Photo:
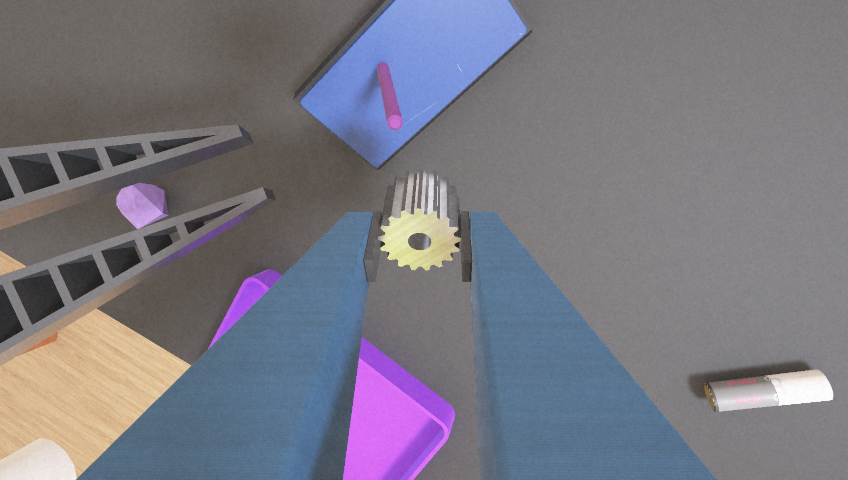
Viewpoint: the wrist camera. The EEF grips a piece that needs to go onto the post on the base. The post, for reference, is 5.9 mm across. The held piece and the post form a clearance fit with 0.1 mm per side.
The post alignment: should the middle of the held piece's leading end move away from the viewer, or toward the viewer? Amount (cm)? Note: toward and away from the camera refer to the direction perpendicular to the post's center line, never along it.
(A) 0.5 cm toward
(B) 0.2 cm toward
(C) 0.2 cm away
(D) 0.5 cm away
A

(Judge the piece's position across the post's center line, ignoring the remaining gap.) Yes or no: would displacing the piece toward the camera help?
Yes

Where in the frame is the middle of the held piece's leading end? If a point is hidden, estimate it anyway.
(422, 200)

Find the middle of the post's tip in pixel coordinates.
(395, 123)

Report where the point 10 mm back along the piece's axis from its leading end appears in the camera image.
(420, 221)

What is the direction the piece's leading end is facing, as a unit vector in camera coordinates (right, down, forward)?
[0.03, -0.66, 0.75]

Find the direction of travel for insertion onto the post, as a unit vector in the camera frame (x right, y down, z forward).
[-0.16, -0.62, 0.77]

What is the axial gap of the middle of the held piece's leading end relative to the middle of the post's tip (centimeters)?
4.4
